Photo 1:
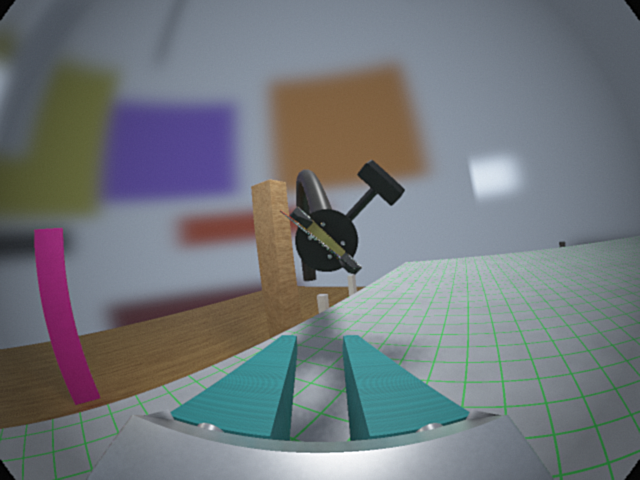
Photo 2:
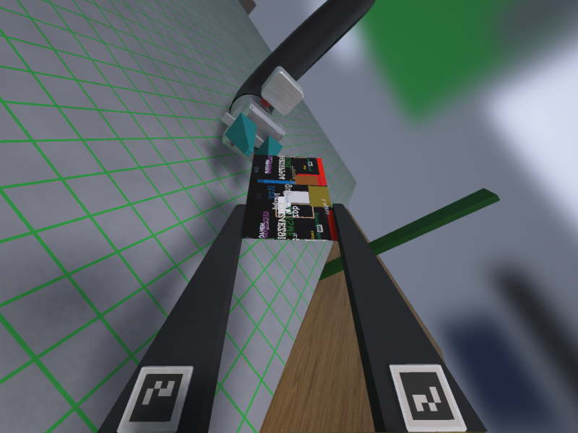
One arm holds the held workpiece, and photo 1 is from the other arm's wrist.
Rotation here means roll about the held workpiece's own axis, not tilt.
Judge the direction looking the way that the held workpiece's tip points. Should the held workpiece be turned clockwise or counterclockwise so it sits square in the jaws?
Counterclockwise
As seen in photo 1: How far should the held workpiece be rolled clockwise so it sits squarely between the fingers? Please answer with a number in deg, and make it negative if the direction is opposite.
5
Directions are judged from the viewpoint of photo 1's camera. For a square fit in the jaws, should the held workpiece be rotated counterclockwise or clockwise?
Clockwise
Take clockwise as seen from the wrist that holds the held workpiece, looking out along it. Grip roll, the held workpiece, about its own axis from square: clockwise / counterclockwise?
Clockwise
